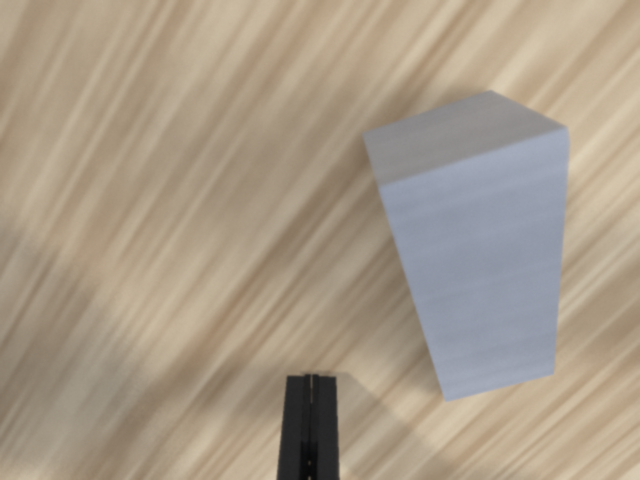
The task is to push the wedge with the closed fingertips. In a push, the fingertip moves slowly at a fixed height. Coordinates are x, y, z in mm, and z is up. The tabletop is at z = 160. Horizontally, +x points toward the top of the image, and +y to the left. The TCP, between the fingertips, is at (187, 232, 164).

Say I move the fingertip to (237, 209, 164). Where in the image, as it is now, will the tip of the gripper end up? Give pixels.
(434, 188)

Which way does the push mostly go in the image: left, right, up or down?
up

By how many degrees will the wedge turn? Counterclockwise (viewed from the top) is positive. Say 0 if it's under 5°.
-20
